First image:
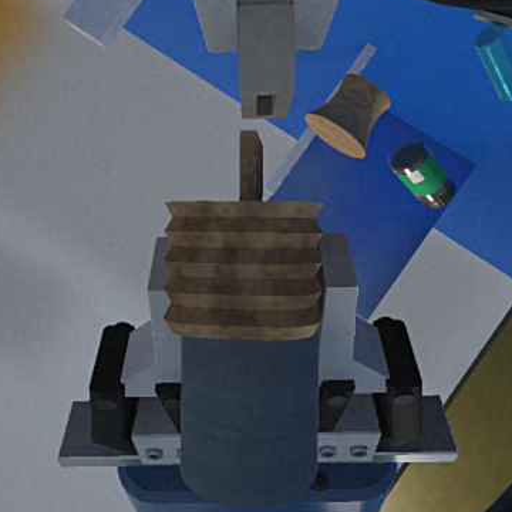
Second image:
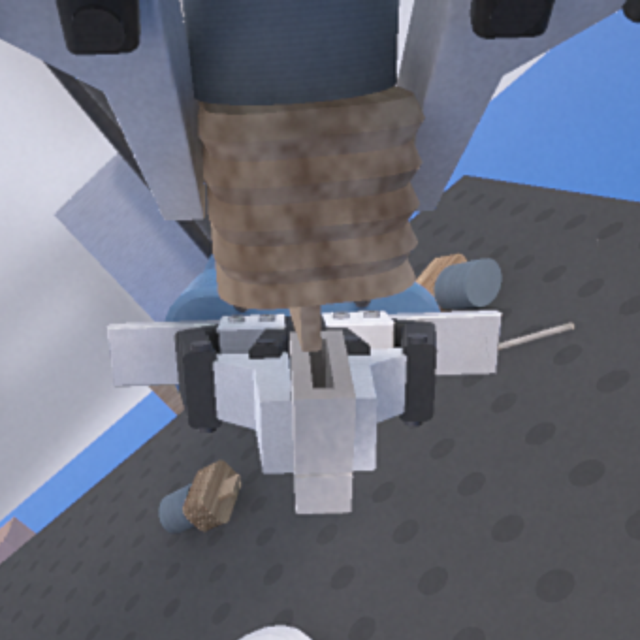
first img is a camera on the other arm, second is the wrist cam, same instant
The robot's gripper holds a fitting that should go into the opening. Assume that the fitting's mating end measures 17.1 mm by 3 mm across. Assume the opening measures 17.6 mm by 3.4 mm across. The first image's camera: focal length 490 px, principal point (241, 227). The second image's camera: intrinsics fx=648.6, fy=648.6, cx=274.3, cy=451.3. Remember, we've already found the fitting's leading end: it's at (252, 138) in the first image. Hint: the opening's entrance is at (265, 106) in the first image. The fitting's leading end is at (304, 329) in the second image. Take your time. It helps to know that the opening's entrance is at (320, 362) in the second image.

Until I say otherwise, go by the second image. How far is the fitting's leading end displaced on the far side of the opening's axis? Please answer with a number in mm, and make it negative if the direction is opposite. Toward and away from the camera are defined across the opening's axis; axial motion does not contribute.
-0.3
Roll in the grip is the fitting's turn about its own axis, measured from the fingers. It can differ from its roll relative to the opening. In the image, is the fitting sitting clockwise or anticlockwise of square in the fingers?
anticlockwise
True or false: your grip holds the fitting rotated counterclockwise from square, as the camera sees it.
True
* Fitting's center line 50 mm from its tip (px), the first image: (249, 394)
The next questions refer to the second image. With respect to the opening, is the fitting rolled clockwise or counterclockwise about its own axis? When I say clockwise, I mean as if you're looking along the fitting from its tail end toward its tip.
Counterclockwise
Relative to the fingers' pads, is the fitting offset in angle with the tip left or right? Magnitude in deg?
Right, 2 degrees
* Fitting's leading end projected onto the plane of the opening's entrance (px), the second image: (304, 363)
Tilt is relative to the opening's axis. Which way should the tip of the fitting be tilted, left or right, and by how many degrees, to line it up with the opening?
Left, 2 degrees
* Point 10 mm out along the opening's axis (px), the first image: (266, 157)
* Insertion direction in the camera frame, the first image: [-0.02, -1.00, -0.02]
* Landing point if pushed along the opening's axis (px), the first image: (251, 106)
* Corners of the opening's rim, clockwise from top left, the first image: (257, 95), (276, 94), (272, 115), (256, 115)
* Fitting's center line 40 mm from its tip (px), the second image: (291, 37)
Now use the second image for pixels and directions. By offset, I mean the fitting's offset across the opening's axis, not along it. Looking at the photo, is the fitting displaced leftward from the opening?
Yes
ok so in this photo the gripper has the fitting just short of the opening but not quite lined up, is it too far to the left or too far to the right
too far to the left
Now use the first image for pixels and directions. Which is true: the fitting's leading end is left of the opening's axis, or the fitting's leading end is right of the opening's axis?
Left
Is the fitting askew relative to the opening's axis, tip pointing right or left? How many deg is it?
Right, 2 degrees
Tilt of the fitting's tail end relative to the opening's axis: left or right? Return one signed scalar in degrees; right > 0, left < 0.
-2
